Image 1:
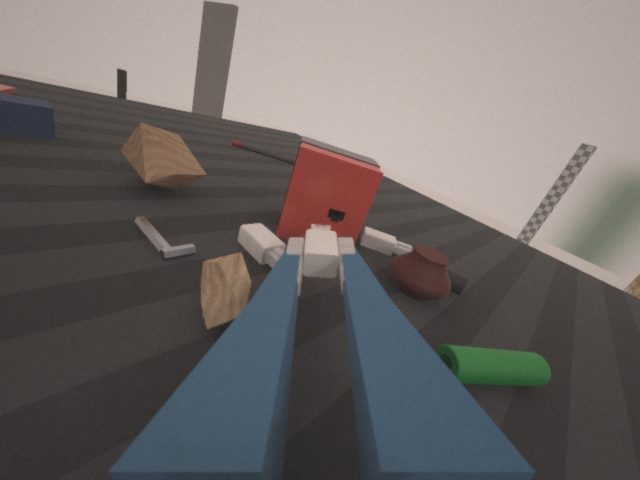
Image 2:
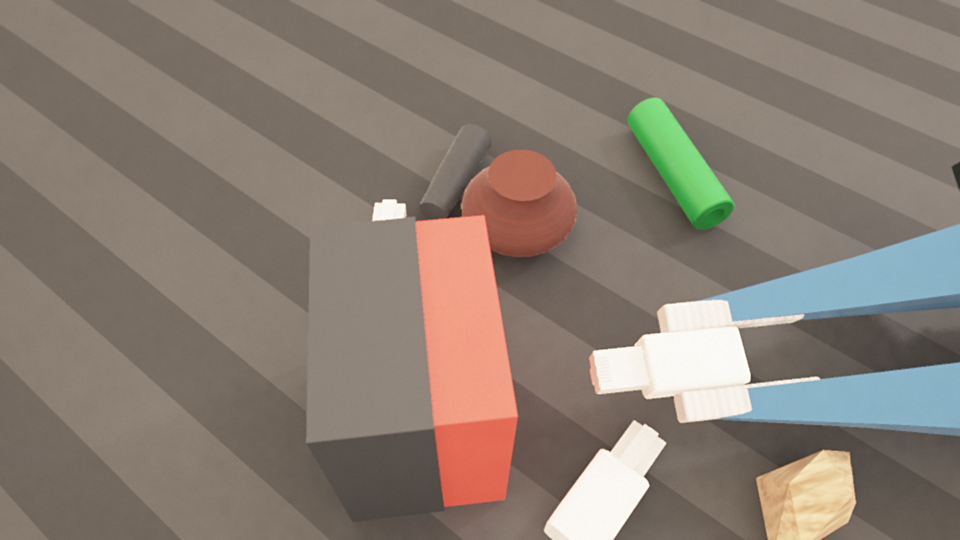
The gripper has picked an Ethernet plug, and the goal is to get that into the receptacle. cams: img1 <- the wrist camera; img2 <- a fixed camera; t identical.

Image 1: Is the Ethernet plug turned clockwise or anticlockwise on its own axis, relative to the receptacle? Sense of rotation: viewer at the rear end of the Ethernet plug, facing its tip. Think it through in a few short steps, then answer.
Across its tip, its midline runs from [311, 228] to [329, 230]
Matched to the receptacle, that would run from [311, 226] to [329, 232]
So it's rolled about 13° anticlockwise
=> anticlockwise

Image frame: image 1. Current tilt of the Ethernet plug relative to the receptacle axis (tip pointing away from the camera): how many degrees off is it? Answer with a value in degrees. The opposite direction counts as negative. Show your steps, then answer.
If it were straight, the Ethernet plug would be seen about 24° from end-on
It's seen about 24° from end-on
Its rear end leans 24 - 24 = 0°
=> 0

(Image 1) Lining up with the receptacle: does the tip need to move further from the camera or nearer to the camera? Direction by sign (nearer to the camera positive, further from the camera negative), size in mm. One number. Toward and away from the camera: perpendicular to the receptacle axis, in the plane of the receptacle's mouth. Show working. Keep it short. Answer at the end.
Image 1: tip at [320, 229], receptacle at [336, 214]
Image 2: tip at [594, 372], receptacle at [490, 347]
Let g be the gap along the axis, d the offset away from image 1's camera, and s the offset to the right in image 1
s ≈ -11.1 mm
In image 1 it looks 7.5 mm out along the axis: 0.37 g + 0.93 d + 0.07 s = 7.5
In image 2 it looks 30.0 mm out along the axis: 1.0 g - 0.08 d - 0.01 s = 30.0
Solving: g = 29.7 mm, d = -2.9 mm
=> -2.9

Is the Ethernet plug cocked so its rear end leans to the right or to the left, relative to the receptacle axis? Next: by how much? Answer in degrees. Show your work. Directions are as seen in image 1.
Tip at [320, 229]
30 mm back along its center line: [320, 252]
If it were straight, that would be at [320, 252]
The difference has a component of 0.0 px to the right
At about 1.89 px/mm, that's 0.0 / 1.89 = 0.0 mm
Its rear end leans asin(0.0 / 30) = 0° that way
=> 0 degrees
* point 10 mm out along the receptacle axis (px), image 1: [337, 220]
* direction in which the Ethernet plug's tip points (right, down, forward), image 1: [0.00, -0.44, 0.90]
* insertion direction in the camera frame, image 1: [0.00, -0.44, 0.90]
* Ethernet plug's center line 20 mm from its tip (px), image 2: [659, 365]
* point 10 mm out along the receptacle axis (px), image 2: [523, 343]
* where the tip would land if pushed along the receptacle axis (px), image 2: [495, 383]
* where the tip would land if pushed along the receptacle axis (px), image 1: [320, 212]

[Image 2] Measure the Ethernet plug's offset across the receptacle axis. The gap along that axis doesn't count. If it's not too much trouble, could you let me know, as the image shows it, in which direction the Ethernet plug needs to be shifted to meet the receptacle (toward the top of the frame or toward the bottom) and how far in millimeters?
Toward the top of the frame, 10.9 mm

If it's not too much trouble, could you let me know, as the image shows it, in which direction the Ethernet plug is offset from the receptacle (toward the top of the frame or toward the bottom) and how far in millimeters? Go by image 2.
Toward the bottom of the frame, 10.9 mm
